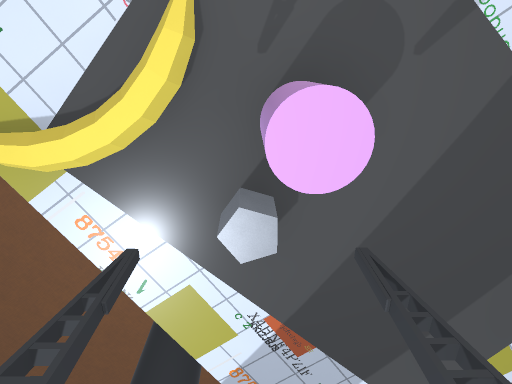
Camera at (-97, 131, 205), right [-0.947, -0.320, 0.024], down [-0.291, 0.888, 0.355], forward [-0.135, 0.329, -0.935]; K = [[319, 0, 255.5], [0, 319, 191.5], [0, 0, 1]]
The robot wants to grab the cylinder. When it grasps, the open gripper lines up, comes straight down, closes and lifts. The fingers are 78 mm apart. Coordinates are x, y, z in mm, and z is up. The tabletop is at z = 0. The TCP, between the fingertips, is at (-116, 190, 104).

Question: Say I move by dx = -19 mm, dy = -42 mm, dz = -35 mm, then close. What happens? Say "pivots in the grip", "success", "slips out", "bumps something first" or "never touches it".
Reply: never touches it

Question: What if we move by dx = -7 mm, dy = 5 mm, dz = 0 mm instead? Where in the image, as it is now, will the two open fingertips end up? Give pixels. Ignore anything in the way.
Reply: (154, 270) and (364, 269)
